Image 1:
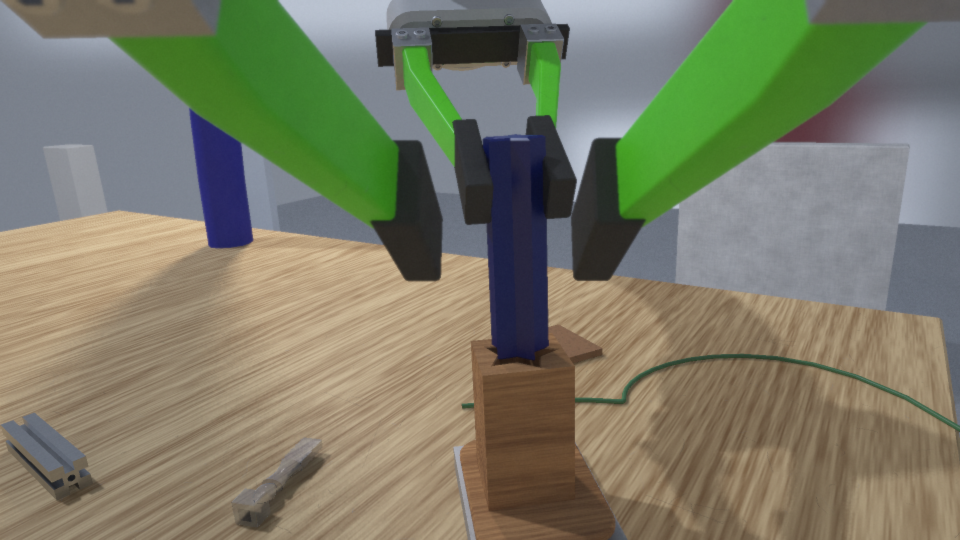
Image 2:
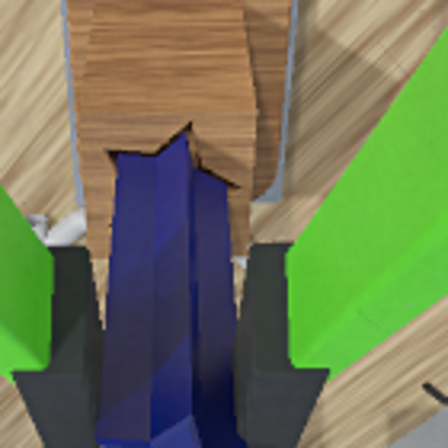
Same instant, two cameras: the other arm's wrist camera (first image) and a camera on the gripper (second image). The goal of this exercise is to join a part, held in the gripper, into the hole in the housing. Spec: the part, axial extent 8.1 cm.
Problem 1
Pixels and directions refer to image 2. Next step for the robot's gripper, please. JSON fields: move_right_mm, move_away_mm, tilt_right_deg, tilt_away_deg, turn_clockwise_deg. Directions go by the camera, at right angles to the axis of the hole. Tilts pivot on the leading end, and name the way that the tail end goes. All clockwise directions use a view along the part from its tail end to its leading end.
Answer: {"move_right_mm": 0.0, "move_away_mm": 1.4, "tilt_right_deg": 0, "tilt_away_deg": 0, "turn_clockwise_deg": 0}
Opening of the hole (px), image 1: (519, 352)
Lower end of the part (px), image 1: (519, 350)
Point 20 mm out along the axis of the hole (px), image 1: (518, 303)
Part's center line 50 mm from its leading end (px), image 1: (515, 223)
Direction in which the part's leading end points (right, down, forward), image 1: [0.05, 0.96, 0.28]
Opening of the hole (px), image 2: (167, 189)
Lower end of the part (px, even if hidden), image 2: (167, 183)
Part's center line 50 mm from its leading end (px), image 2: (166, 339)
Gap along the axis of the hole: 0.2 mm
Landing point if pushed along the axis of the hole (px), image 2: (167, 183)
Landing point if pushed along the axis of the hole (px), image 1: (519, 351)
